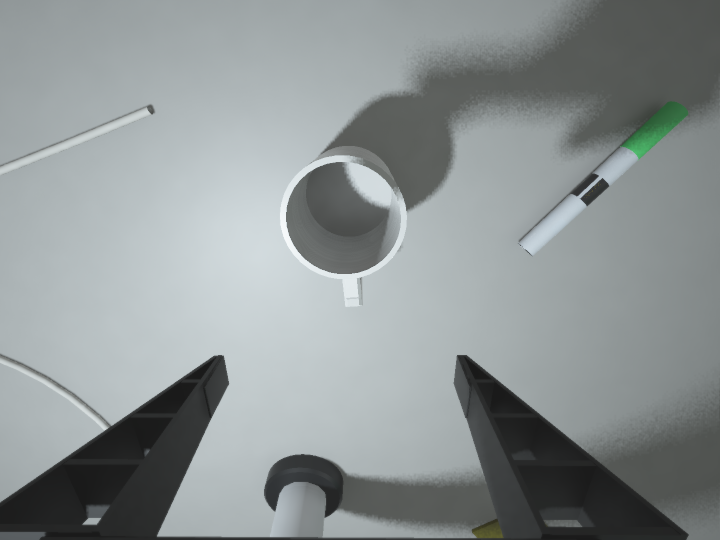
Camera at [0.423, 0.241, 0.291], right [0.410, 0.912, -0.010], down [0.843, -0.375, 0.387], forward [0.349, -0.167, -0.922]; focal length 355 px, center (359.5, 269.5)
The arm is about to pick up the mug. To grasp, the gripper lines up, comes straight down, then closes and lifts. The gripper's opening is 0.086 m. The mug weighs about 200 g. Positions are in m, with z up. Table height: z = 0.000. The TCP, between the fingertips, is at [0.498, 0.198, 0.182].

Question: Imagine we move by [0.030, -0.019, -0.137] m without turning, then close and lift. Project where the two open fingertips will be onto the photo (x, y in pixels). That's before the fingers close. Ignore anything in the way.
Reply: [290, 291] and [402, 291]

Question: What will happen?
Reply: It's held firmly, and lifts cleanly.

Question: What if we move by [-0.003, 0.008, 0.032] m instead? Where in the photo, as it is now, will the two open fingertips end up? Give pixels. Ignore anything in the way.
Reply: [204, 424] and [506, 425]

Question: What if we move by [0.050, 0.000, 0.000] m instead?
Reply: [289, 456] and [492, 456]

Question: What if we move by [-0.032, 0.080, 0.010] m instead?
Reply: [394, 215] and [701, 213]

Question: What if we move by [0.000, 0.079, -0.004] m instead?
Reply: [422, 288] and [670, 287]
